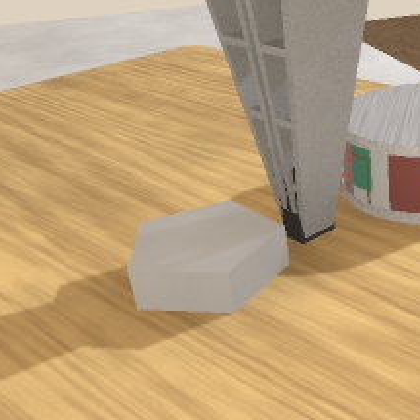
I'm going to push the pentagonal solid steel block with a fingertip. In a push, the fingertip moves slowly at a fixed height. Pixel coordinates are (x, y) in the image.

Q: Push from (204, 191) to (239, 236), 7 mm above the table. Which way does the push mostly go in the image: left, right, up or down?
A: down

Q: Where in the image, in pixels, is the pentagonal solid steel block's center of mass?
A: (206, 255)

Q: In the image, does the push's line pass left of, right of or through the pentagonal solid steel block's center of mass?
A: Right of it

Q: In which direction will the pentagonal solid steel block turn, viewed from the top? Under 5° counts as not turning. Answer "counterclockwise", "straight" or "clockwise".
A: clockwise
